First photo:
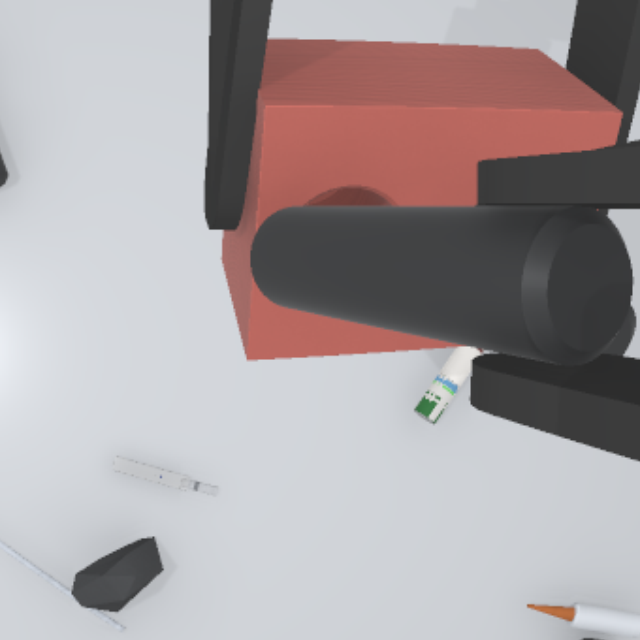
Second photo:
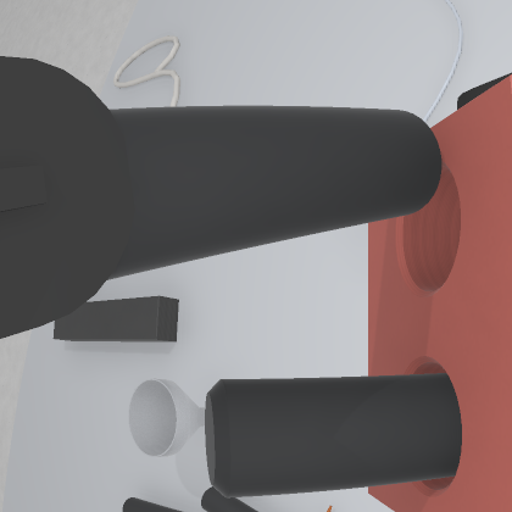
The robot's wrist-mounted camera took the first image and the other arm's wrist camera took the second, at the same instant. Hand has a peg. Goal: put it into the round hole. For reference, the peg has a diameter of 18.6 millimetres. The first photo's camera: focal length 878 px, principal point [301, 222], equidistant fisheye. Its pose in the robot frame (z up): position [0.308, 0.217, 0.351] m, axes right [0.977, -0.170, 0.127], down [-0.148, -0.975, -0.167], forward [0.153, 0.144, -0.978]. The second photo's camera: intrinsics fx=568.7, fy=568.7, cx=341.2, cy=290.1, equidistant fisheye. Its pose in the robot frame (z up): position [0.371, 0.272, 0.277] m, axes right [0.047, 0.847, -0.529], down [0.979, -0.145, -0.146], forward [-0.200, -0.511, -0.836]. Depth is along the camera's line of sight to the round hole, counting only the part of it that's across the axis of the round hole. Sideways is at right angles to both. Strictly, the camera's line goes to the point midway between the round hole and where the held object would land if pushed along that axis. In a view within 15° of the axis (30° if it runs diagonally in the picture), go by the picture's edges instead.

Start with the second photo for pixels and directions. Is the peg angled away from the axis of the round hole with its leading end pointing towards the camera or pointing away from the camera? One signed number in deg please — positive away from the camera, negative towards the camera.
30

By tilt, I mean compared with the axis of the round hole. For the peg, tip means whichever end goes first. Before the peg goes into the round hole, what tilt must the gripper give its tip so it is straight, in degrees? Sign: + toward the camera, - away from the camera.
+30°

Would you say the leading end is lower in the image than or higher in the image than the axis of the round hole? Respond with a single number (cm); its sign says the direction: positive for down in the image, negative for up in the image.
-1.09

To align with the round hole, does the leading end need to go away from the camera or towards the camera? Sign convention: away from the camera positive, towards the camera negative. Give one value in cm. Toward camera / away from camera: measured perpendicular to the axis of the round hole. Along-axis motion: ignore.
-0.31

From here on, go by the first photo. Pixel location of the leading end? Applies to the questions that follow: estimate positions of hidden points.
[291, 256]

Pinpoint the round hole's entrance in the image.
[345, 243]

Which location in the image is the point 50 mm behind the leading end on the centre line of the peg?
[463, 274]

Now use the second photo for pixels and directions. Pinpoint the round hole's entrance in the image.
[424, 227]

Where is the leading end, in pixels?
[402, 162]

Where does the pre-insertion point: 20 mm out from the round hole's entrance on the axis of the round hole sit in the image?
[314, 219]

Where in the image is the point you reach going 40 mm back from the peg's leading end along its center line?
[216, 179]

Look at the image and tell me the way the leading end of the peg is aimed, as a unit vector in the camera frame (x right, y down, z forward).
[0.66, -0.22, 0.72]

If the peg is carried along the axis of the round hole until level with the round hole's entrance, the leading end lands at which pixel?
[422, 164]

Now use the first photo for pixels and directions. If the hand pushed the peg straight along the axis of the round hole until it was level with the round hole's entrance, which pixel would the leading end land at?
[287, 246]

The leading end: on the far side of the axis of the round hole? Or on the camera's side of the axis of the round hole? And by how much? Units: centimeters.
camera's side, 0.48 cm
